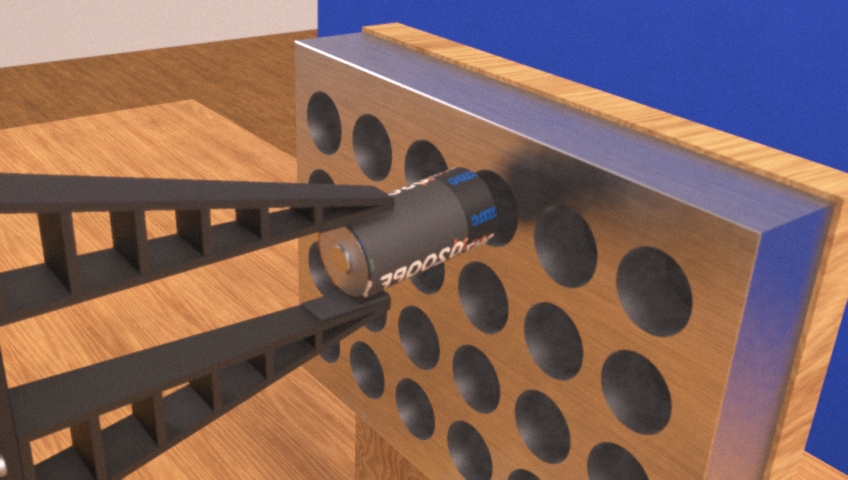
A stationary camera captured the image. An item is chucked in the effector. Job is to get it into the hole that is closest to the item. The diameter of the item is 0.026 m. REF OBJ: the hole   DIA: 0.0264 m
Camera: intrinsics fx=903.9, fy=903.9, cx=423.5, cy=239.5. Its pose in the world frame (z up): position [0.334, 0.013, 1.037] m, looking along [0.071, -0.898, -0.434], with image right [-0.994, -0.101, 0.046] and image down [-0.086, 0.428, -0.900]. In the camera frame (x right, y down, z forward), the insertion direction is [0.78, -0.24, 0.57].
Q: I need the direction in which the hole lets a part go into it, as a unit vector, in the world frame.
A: [-0.72, -0.70, 0.00]
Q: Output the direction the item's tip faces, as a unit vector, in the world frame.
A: [-0.69, -0.72, 0.09]
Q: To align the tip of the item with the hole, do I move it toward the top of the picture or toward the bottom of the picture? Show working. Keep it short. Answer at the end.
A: Tip at (469, 205), hole at (490, 208)
Gap along the axis ≈ 11.2 mm
Pushed straight in, it lands at (494, 198)
Its miss has a component of 8.7 px toward the top of the picture
Scale that way ≈ 3.04 px/mm
Offset = 8.7 / 3.04 = 2.9 mm
Answer: Down
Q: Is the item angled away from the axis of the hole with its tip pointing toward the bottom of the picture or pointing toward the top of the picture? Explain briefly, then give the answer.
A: Tip at (469, 205)
50 mm back along its center line: (343, 258)
If it were straight, that would be at (338, 242)
The difference has a component of 16.9 px toward the bottom of the picture
At about 3.46 px/mm, that's 16.9 / 3.46 = 4.9 mm
Its tail end leans asin(4.9 / 50) = 6° that way, so its tip points toward the top of the picture
Answer: Up
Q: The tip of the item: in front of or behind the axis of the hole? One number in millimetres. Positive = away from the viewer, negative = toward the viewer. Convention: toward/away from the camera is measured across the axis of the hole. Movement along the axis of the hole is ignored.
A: -3.8
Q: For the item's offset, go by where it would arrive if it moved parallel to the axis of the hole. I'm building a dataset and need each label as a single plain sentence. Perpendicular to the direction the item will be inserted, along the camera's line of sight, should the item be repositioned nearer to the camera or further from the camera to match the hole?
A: It should be repositioned further from the camera.
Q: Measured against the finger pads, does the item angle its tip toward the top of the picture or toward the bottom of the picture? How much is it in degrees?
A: 5° up
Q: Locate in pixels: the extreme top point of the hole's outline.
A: (479, 170)
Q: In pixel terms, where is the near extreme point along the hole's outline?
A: (515, 201)
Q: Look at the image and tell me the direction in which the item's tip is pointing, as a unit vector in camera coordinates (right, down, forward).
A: [0.76, -0.33, 0.56]
